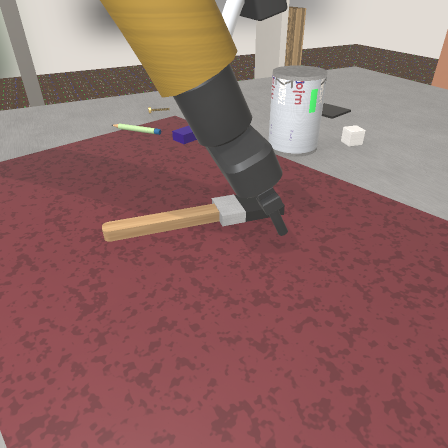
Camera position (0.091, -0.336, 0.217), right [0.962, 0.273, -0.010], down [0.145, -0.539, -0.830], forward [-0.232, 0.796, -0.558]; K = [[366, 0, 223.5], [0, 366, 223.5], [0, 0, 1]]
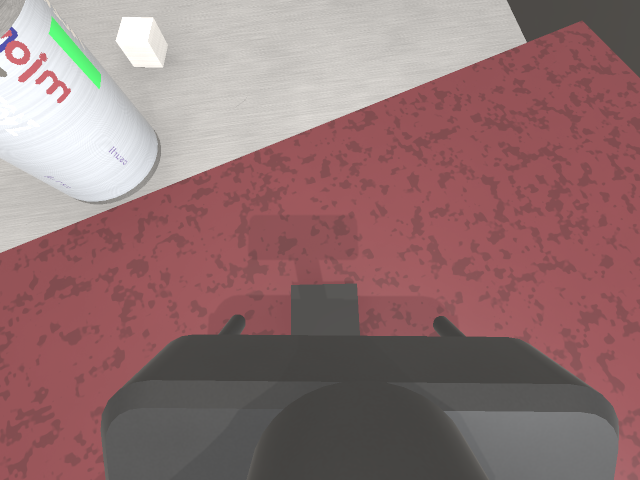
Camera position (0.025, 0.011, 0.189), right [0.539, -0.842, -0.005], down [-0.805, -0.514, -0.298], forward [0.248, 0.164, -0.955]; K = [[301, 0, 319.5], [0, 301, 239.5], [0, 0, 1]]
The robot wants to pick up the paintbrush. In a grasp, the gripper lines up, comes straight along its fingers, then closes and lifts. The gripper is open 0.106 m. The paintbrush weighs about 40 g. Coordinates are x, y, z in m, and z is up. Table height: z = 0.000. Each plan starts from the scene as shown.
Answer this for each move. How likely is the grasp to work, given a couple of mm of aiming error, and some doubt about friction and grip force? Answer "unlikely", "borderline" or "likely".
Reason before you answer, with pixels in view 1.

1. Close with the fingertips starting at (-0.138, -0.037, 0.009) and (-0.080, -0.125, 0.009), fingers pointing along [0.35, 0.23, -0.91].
Open fingertips: (100, 204) and (105, 263)
Their height above the table: 0.009 m
Way in: clear.
The fingers overlap it by 0.003 m from their tips.
They meet a corner or a slope.
That's too steep for friction to hold.
Answer: unlikely

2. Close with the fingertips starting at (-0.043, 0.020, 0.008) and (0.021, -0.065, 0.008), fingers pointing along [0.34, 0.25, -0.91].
Open fingertips: (198, 191) and (232, 241)
Their height above the table: 0.008 m
Way in: clear.
The fingers overlap it by 0.007 m from their tips.
Width at the pads: 0.018 m
Once gripped, the pads press on it head-on.
Weight: about 40 g
Center of mass: (210, 213)
The pads can hold that.
Answer: likely

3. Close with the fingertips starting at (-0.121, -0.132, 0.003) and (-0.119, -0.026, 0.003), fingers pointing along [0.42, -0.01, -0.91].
Open fingertips: (61, 265) and (121, 206)
Their height above the table: 0.003 m
Way in: clear.
Between the pads: nothing. They close 0.005 m to the side of it.
Answer: unlikely

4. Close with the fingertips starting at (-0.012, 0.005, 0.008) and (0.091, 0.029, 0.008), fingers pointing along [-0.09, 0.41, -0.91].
Open fingertips: (220, 201) and (315, 203)
Their height above the table: 0.008 m
Way in: a finger hits the paintbrush at (215, 200).
Answer: unlikely

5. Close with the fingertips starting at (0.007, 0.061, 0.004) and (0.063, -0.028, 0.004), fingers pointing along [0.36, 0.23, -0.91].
Open fingertips: (247, 183) and (282, 230)
Their height above the table: 0.004 m
Way in: clear.
The fingers overlap it by 0.011 m from their tips.
Width at the pads: 0.038 m
Once gripped, the pads press on it head-on.
Weight: about 40 g
Center of mass: (210, 213)
The pads can hold that.
Answer: likely

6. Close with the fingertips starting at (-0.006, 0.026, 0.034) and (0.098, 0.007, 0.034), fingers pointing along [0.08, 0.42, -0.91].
Open fingertips: (230, 172) and (323, 192)
Their height above the table: 0.034 m
Way in: clear.
Between the pads: nothing. They close 0.022 m short of it.
Answer: unlikely
